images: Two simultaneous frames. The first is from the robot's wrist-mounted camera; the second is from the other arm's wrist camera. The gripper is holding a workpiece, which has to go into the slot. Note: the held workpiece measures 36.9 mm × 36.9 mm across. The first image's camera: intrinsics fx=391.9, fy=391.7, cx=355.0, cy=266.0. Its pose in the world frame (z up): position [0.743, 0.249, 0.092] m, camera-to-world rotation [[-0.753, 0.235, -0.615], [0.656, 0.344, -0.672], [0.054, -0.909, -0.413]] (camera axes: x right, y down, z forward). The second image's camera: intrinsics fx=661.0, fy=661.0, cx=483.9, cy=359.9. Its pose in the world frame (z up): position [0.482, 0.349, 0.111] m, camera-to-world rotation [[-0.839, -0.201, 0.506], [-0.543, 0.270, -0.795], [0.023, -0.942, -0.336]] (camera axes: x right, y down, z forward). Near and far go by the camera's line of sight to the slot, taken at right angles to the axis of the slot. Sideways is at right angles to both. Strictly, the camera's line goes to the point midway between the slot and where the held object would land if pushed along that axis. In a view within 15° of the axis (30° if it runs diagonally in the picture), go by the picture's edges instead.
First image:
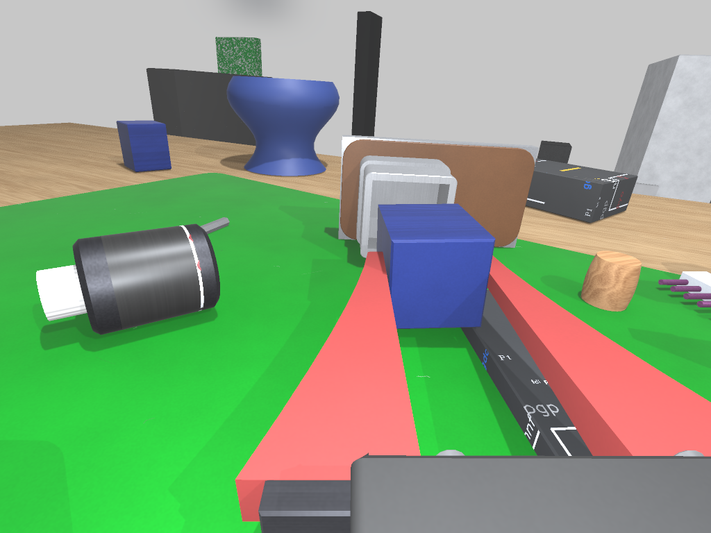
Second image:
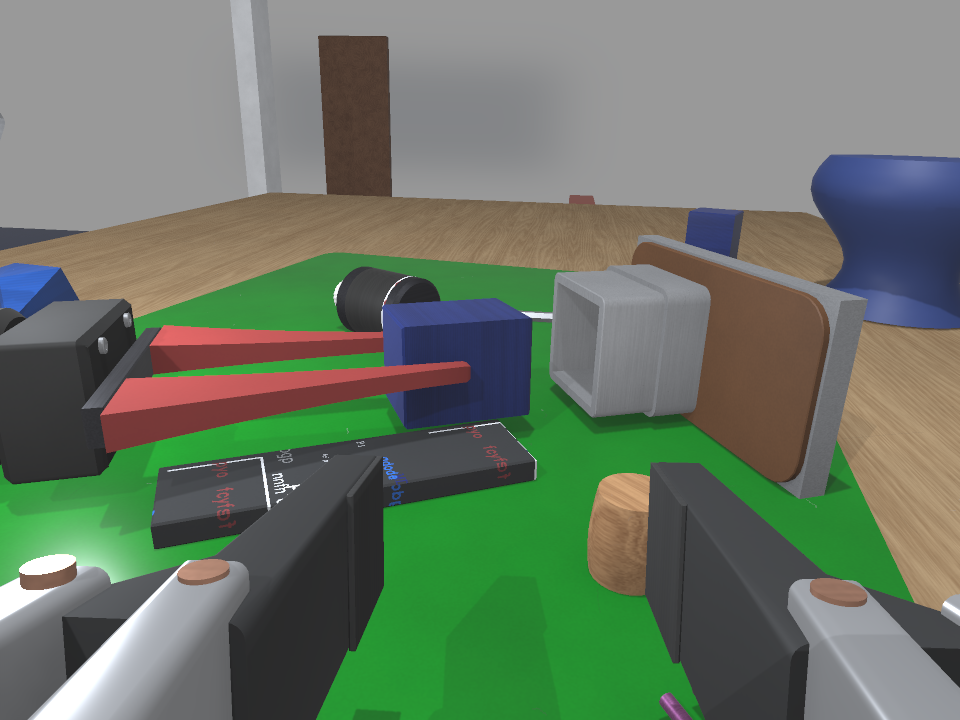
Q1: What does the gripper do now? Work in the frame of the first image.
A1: Tilt the workpiece's back end 2° left, pivoting on its leading end. Turn it 3° clockwise, as seen from its back end. Shift the workpiece 2.8 mm closer to the camera. Then guide it straight in.
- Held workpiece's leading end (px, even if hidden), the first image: [415, 241]
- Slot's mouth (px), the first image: [407, 219]
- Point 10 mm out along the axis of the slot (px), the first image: [409, 225]
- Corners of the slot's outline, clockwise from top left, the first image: [372, 180], [449, 184], [438, 255], [367, 252]
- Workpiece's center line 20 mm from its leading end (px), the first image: [423, 257]
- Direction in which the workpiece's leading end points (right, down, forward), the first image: [-0.05, -0.41, 0.91]
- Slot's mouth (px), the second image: [573, 342]
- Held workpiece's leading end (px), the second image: [513, 353]
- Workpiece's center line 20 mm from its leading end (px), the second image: [464, 358]
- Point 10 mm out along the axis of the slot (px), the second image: [550, 343]
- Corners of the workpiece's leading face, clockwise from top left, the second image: [498, 300], [532, 319], [529, 411], [497, 382]
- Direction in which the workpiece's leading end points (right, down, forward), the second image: [0.95, -0.09, 0.31]
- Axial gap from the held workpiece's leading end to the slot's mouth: 25.5 mm
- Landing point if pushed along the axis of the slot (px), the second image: [574, 349]
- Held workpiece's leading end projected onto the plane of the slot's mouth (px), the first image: [408, 224]

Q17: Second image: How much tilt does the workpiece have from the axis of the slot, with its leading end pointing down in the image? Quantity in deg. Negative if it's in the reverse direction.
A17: -1
